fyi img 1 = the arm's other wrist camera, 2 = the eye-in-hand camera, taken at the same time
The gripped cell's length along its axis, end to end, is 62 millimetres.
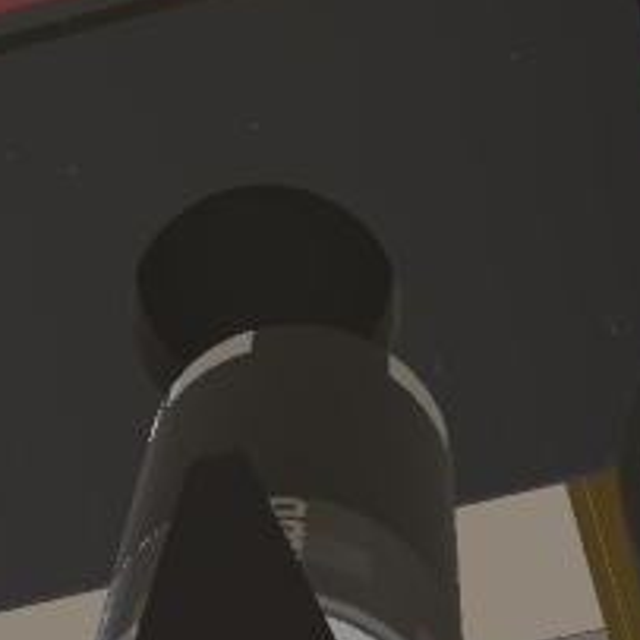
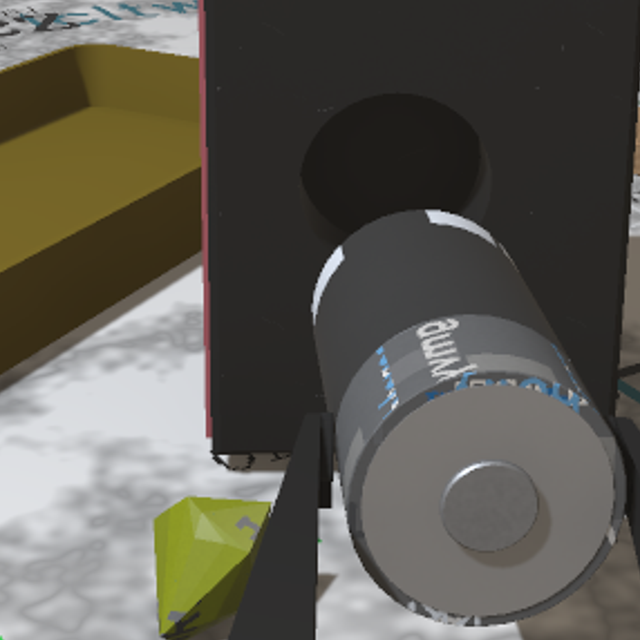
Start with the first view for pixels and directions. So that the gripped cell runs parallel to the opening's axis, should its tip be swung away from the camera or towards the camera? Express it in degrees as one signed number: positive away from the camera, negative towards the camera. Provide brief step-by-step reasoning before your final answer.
If it were straight, the gripped cell would be seen about 26° from end-on
It's seen about 24° from end-on
Its back end leans 26 - 24 = 2° towards the camera, so its tip points away from the camera
So: -2
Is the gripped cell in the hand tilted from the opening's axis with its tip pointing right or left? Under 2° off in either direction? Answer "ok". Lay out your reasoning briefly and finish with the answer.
Tip at (299, 464)
10 mm back along its center line: (295, 503)
If it were straight, that would be at (301, 505)
The difference has a component of 6.2 px left
At about 9.54 px/mm, that's 6.2 / 9.54 = 0.6 mm
Its back end leans asin(0.6 / 10) = 3° that way, so its tip points right
So: right
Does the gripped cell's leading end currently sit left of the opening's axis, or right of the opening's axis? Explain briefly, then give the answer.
Tip at (299, 464), opening at (264, 313)
Gap along the axis ≈ 47.1 mm
Pushed straight in, it lands at (291, 306)
Its miss has a component of 27.0 px right
Scale that way ≈ 7.68 px/mm
Offset = 27.0 / 7.68 = 3.5 mm
So: right
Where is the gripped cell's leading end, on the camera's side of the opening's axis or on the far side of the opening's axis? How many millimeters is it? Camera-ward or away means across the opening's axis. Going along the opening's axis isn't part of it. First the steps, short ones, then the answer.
The first view: tip at (299, 464), opening at (264, 313)
The second view: tip at (417, 310), opening at (395, 185)
Let g be the gap along the axis, d the offset away from the first view's camera, and s the offset to the right in the first view
s ≈ 3.5 mm
In the first view it looks 16.6 mm out along the axis: 0.37 g + 0.93 d - 0.02 s = 16.6
In the second view it looks 19.7 mm out along the axis: 0.35 g - 0.41 d + 0.84 s = 19.7
Solving: g = 47.0 mm, d = -0.8 mm
So: camera's side, 0.8 mm
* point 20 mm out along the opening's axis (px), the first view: (265, 374)
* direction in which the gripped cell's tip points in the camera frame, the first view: [0.13, -0.30, 0.95]
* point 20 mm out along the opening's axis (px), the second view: (404, 224)
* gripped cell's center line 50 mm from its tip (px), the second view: (472, 459)
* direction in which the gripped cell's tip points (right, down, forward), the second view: [-0.09, -0.25, 0.96]
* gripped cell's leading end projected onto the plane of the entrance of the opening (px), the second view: (395, 203)
